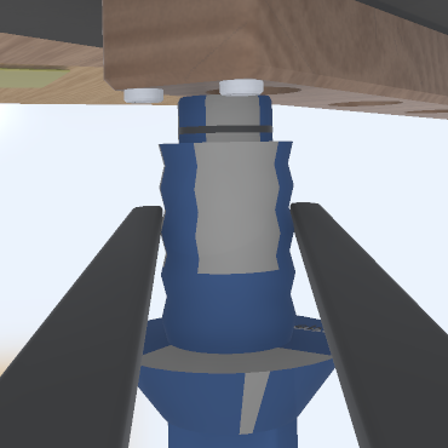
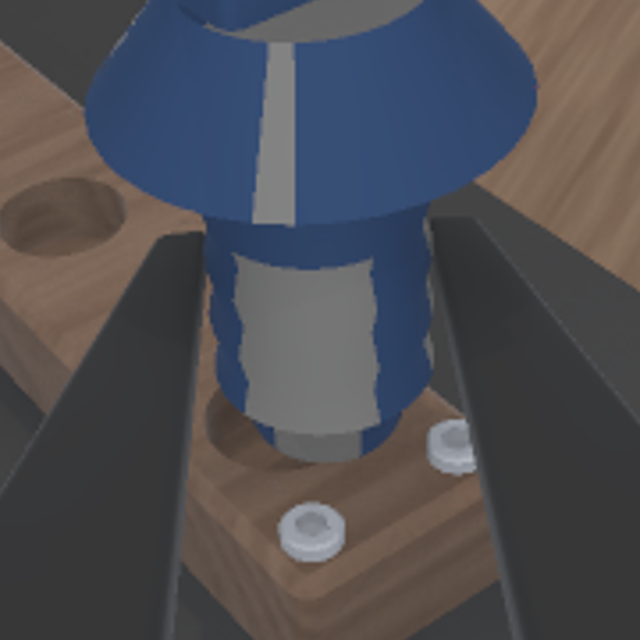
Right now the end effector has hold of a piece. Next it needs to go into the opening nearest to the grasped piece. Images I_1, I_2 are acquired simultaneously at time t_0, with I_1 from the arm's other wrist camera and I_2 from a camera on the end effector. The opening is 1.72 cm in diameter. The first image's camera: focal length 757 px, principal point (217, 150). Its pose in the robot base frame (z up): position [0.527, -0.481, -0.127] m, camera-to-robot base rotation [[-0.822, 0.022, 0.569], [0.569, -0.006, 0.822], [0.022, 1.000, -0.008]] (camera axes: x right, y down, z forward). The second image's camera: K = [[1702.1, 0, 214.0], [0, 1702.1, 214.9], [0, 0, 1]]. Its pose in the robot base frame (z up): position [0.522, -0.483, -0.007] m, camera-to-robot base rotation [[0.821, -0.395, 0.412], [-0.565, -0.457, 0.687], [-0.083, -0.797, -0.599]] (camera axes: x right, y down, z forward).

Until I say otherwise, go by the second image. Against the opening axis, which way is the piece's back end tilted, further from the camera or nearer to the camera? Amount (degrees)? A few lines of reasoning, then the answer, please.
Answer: If it were straight, the piece would be seen about 46° from end-on
It's seen about 47° from end-on
Its back end leans 47 - 46 = 1° further from the camera, so its leading end points nearer to the camera
So: further, 1°
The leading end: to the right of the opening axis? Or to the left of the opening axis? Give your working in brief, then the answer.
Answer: Leading end at (326, 412), opening at (281, 415)
Gap along the axis ≈ 1.1 mm
Pushed straight in, it lands at (327, 419)
Its miss has a component of 45.9 px to the right
Scale that way ≈ 9.02 px/mm
Offset = 45.9 / 9.02 = 5.1 mm
So: right
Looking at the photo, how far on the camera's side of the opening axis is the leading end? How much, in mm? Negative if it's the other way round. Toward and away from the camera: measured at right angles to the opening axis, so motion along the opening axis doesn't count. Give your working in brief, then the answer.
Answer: The second image: leading end at (326, 412), opening at (281, 415)
The first image: leading end at (224, 97), opening at (253, 91)
Let g be the gap along the axis, d the offset away from the second image's camera, and s the offset to the right in the second image
s ≈ 5.1 mm
In the second image it looks 0.0 mm out along the axis: 0.72 g + 0.69 d - 0.01 s = 0.0
In the first image it looks 1.0 mm out along the axis: 1.0 g + 0.08 d = 1.0
Solving: g = 1.1 mm, d = -1.1 mm
So: +1.1
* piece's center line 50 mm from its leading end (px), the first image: (230, 381)
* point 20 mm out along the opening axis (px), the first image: (255, 204)
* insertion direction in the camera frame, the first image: [-0.02, -1.00, 0.01]
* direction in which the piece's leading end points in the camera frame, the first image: [-0.02, -1.00, 0.00]
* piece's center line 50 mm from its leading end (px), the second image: (304, 17)
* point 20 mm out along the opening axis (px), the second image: (269, 276)
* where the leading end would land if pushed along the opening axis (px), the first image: (224, 91)
